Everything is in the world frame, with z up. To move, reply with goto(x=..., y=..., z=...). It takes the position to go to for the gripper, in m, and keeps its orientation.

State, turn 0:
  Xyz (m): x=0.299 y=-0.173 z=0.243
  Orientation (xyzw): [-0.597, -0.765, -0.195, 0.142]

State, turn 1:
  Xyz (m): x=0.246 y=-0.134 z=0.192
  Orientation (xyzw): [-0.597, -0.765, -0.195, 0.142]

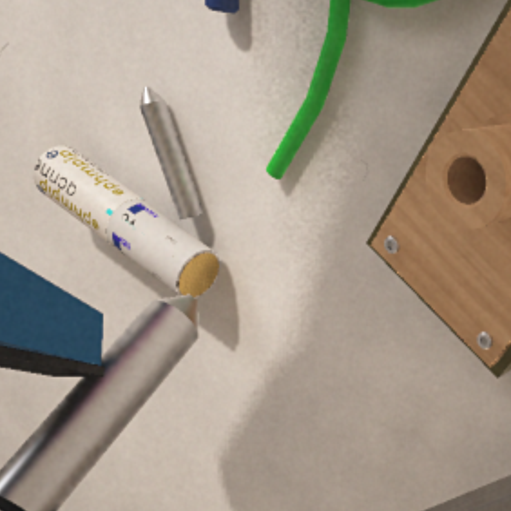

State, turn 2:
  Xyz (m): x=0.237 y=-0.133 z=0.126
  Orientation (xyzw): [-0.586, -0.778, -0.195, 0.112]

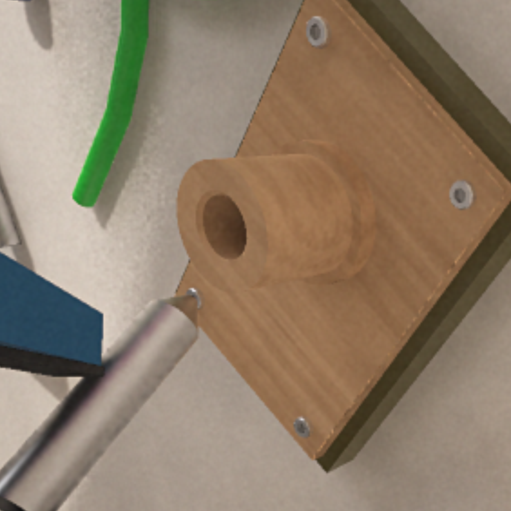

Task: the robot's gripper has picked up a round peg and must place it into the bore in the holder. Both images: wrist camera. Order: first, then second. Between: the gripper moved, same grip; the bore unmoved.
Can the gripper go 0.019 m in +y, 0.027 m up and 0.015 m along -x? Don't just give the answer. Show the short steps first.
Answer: Now at x=0.237 y=-0.133 z=0.126
Move by x=-0.015 y=0.019 z=0.027
x: 0.237 - 0.015 = 0.222
y: -0.133 + 0.019 = -0.114
z: 0.126 + 0.027 = 0.153
Answer: goto(x=0.222, y=-0.114, z=0.153)
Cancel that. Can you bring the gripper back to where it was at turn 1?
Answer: goto(x=0.246, y=-0.134, z=0.192)
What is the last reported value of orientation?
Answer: [-0.586, -0.778, -0.195, 0.112]
